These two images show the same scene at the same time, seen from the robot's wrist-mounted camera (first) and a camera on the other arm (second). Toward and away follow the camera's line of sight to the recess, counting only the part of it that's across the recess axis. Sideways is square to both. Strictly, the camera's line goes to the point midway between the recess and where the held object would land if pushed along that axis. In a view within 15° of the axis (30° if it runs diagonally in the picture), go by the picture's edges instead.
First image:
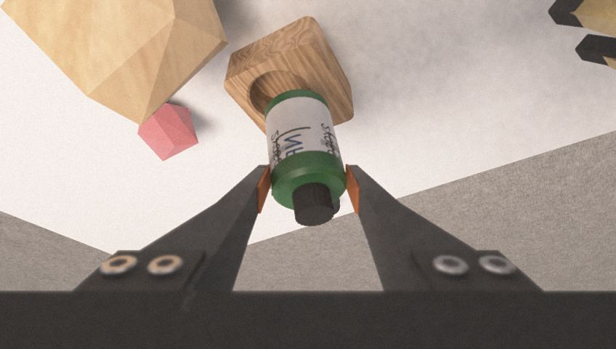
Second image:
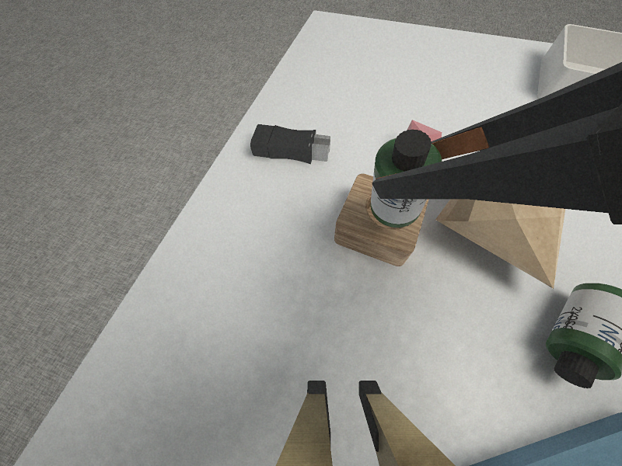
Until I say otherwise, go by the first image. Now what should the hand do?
Swing the held bottle's rear end 8° left, pivoting on its leading end. Shift the held bottle 9.0 mm left and 7.9 mm away from the camera. Then guide it straight in.
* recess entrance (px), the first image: (280, 99)
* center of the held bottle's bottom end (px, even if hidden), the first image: (296, 112)
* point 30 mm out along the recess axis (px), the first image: (278, 136)
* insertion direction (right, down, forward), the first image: [0.00, -0.80, 0.61]
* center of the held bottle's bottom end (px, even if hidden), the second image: (395, 206)
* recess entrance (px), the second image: (391, 207)
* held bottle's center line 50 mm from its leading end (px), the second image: (407, 161)
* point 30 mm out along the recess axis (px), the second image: (401, 183)
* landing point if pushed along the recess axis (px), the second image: (389, 220)
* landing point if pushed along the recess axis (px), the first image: (297, 89)
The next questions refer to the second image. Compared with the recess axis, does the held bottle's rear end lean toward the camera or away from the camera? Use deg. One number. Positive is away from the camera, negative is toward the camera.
-7
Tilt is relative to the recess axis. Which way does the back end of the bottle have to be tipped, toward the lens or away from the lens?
Away from the lens
